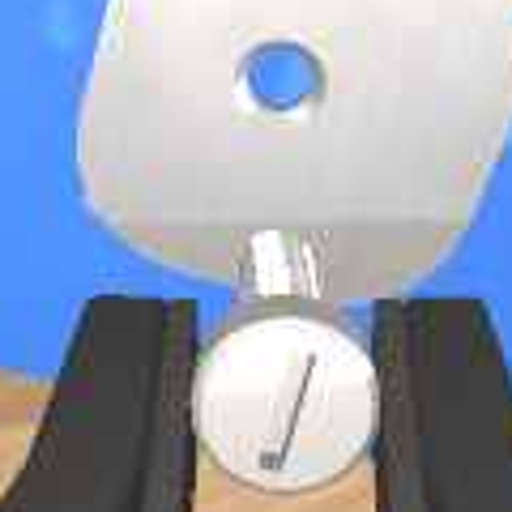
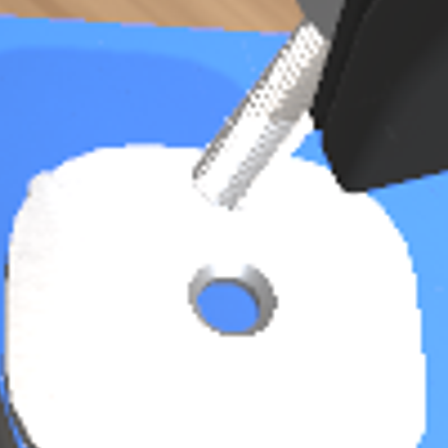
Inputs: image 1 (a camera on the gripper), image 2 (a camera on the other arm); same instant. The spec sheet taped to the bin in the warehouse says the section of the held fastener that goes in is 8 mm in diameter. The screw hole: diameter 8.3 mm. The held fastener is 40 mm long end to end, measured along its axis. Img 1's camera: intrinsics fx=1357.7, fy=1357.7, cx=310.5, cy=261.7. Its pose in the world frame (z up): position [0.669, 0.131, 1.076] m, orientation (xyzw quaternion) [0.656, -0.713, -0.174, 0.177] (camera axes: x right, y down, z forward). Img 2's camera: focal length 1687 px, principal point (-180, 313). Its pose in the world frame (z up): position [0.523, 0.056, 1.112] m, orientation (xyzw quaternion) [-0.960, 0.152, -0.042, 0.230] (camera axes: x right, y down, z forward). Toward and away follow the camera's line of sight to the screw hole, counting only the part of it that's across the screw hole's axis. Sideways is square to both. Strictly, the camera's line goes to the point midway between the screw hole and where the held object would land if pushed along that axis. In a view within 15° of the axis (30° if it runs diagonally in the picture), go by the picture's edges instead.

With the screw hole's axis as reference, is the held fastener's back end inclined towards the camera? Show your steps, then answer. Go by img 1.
Tip at (275, 262)
30 mm back along its center line: (283, 366)
If it were straight, that would be at (276, 427)
The difference has a component of 57.0 px towards the camera
At about 9.58 px/mm, that's 57.0 / 9.58 = 5.9 mm
Its back end leans asin(5.9 / 30) = 11° that way, so its tip points away from the camera
So: yes

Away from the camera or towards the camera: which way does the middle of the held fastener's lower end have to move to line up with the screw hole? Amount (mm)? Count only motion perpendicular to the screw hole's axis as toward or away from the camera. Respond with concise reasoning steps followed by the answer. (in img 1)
Img 1: tip at (275, 262), screw hole at (279, 85)
Img 2: tip at (223, 182), screw hole at (232, 297)
Let g be the gap along the axis, d the offset away from img 1's camera, and s the offset to the right in img 1
s ≈ -0.6 mm
In img 1 it looks 18.8 mm out along the axis: 0.36 g + 0.93 d = 18.8
In img 2 it looks 11.4 mm out along the axis: 0.51 g - 0.58 d - 0.64 s = 11.4
Solving: g = 31.0 mm, d = 8.2 mm
So: towards, 8.2 mm

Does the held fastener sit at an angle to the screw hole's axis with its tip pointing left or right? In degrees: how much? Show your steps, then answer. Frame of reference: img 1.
Tip at (275, 262)
30 mm back along its center line: (283, 366)
If it were straight, that would be at (276, 427)
The difference has a component of 7.6 px right
At about 11.54 px/mm, that's 7.6 / 11.54 = 0.7 mm
Its back end leans asin(0.7 / 30) = 1° that way, so its tip points left
So: left, 1 degree
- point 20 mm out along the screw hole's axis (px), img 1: (280, 151)
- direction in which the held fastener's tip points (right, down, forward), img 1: [-0.05, -0.30, 0.95]
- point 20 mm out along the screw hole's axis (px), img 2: (270, 220)
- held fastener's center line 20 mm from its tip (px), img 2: (304, 79)
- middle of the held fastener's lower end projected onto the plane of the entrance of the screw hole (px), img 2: (170, 306)
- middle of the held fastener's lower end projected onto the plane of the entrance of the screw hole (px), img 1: (275, 146)

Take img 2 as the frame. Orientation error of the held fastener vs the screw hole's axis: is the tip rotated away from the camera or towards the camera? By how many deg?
towards, 7 degrees
